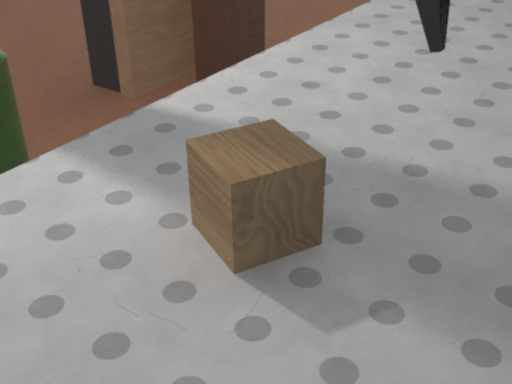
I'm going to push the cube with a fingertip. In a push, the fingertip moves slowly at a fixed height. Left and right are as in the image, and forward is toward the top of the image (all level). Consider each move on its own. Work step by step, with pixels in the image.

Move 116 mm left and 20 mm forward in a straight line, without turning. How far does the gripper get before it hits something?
Path of the gripper's tip: (437, 50) to (231, 42)
Height above the table: 118 mm to 118 mm
Nothing is in the way.
Answer: All the way

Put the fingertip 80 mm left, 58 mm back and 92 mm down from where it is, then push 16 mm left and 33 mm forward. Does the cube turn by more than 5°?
Center of mass: (254, 192)
Path: (296, 246) to (267, 213)
The line of the push goes through the center of mass.
That leaves almost no lever to turn it.
Answer: No

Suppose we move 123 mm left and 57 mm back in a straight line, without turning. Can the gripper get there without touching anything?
Path of the gripper's tip: (437, 50) to (212, 91)
Height above the table: 118 mm to 118 mm
Nothing is in the way.
Answer: Yes

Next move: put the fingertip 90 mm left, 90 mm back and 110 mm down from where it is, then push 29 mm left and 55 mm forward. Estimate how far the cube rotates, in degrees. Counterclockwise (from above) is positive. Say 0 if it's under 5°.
Center of mass: (254, 192)
Path: (280, 310) to (229, 249)
Looking along the push, its line passes 26 mm left of the center of mass.
Pushing on the left turns it clockwise.
Answer: -38

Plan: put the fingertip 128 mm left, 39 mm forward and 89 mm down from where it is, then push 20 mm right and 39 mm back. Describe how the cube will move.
Center of mass: (254, 192)
Path: (219, 161) to (248, 189)
The line of the push goes through the center of mass.
That leaves almost no lever to turn it.
Answer: It slides along with almost no turn.

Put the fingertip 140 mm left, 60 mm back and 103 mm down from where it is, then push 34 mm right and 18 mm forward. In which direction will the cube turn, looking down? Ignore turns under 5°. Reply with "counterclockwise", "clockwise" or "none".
Center of mass: (254, 192)
Path: (189, 265) to (249, 245)
Looking along the push, its line passes 28 mm right of the center of mass.
Pushing on the right turns it counterclockwise.
Answer: counterclockwise
